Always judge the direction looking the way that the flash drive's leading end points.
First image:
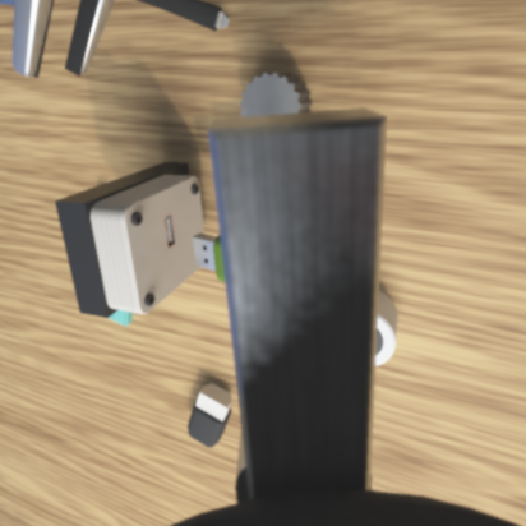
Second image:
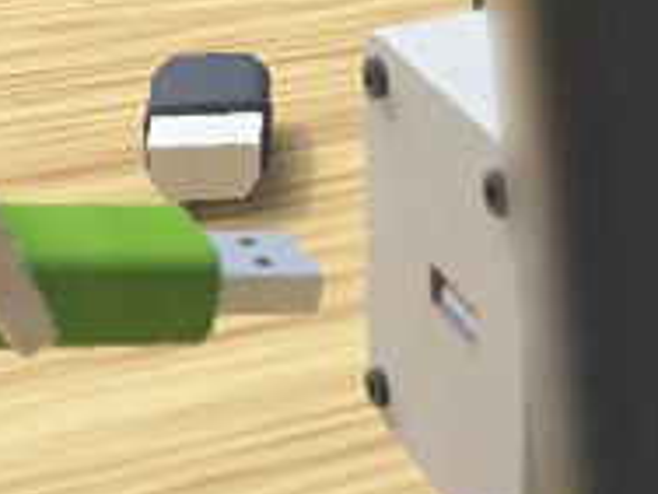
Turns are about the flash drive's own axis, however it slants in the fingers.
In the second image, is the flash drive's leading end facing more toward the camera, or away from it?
Away
